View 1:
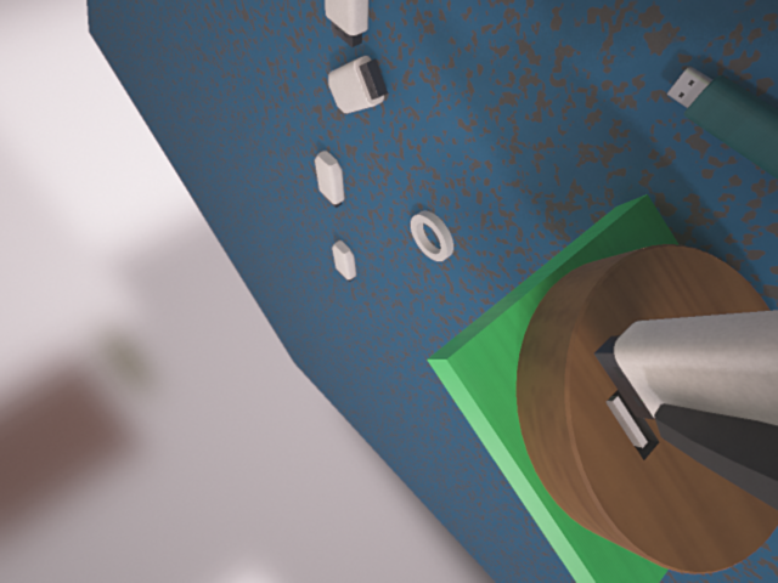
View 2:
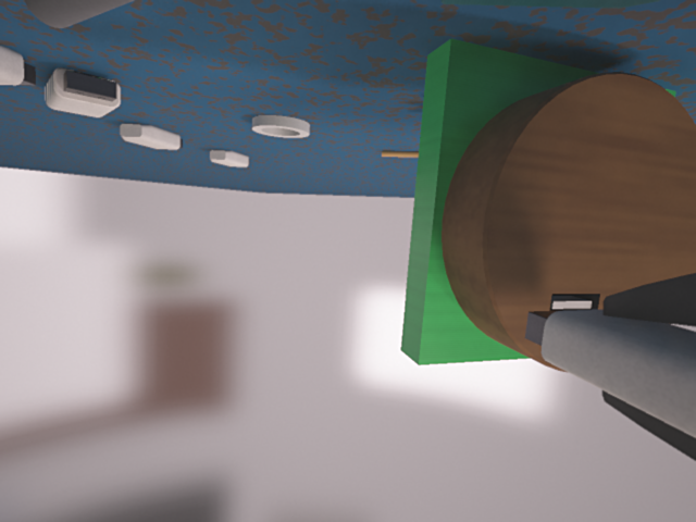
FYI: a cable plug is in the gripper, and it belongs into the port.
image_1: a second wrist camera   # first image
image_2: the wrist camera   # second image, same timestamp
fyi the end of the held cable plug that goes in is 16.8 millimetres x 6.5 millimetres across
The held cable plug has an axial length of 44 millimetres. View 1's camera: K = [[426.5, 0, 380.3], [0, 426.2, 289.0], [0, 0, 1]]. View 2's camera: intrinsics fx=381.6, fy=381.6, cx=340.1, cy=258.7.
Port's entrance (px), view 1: (633, 422)
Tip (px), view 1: (623, 376)
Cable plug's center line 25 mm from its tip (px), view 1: (753, 384)
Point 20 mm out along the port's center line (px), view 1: (722, 437)
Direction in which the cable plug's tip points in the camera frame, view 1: [-0.29, 0.14, 0.95]
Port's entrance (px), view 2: (575, 305)
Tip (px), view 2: (554, 323)
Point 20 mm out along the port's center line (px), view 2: (654, 328)
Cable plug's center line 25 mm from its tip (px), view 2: (670, 368)
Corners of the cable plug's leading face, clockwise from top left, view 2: (527, 311), (583, 309), (579, 334), (523, 338)
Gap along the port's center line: 8 mm
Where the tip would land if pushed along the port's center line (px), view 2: (528, 313)
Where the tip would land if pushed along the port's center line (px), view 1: (593, 374)
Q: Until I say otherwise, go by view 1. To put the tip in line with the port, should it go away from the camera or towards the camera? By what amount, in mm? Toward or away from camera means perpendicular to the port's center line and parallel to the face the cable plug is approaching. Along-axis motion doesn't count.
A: Away, 12 mm
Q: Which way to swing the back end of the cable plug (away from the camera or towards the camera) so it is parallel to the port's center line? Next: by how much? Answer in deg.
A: Away, 1 degree
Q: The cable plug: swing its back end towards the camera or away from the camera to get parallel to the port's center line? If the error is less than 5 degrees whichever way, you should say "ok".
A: ok
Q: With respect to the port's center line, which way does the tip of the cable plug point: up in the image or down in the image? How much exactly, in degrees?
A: Up, 1 degree
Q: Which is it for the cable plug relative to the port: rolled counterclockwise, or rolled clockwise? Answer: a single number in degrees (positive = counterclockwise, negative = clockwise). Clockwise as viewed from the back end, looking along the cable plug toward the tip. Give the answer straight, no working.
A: 1
